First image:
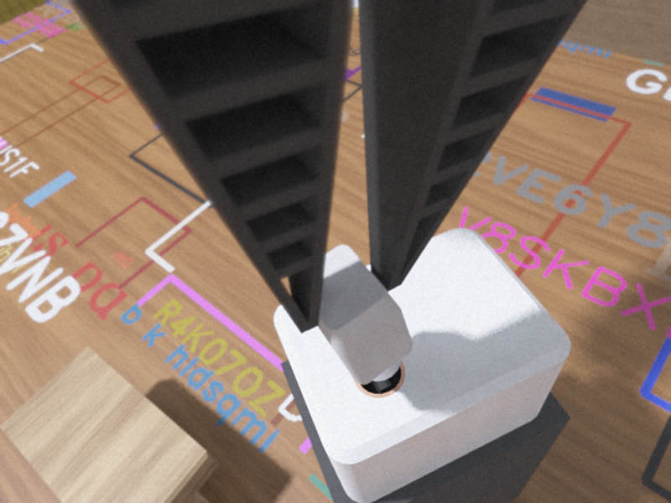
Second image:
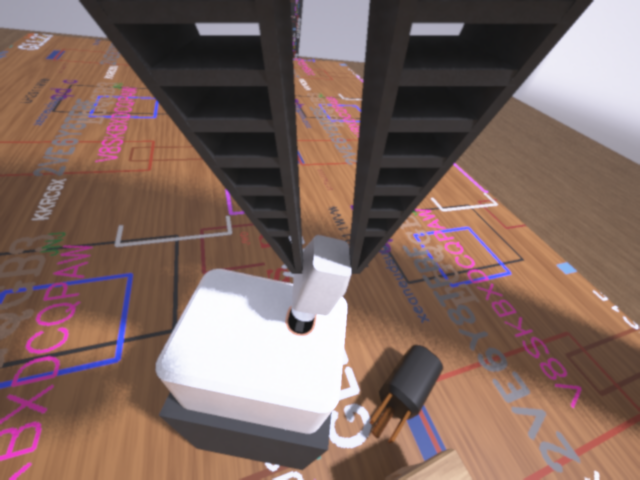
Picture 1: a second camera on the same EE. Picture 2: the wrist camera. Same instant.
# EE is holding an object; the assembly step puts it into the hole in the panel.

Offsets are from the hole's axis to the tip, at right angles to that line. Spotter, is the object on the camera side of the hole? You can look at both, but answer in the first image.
Yes
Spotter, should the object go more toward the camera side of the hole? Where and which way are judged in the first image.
No
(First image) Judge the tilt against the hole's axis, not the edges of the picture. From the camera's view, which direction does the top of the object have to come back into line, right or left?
Right
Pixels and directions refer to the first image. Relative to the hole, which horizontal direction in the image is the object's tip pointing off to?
Right
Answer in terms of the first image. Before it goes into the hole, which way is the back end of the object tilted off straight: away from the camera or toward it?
The back end is tilted 4° toward the camera.
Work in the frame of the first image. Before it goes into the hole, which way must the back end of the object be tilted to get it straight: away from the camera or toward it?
The back end must be tilted 4° away from the camera.
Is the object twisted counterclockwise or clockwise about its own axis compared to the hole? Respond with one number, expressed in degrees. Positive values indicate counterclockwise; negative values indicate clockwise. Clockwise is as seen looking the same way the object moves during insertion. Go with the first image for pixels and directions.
+8
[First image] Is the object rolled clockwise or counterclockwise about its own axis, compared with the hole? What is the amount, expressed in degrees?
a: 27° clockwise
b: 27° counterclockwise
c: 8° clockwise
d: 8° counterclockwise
d
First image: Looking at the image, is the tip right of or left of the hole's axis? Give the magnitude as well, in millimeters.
0 mm
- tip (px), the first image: (375, 355)
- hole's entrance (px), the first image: (376, 367)
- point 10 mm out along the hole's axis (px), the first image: (372, 342)
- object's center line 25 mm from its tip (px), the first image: (339, 287)
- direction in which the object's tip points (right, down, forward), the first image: [0.27, 0.55, 0.79]
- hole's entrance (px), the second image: (301, 318)
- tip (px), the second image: (304, 306)
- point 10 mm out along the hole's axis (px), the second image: (305, 302)
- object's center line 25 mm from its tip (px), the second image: (331, 255)
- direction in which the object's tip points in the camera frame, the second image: [-0.31, 0.66, 0.69]
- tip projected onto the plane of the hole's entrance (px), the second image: (301, 316)
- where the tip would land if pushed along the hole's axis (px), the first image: (377, 371)
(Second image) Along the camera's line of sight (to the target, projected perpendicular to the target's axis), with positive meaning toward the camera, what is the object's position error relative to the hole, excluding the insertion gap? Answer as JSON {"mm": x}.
{"mm": -1}
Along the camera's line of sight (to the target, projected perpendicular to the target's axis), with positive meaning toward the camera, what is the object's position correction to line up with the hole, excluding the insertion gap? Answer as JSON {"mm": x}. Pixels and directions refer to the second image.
{"mm": 1}
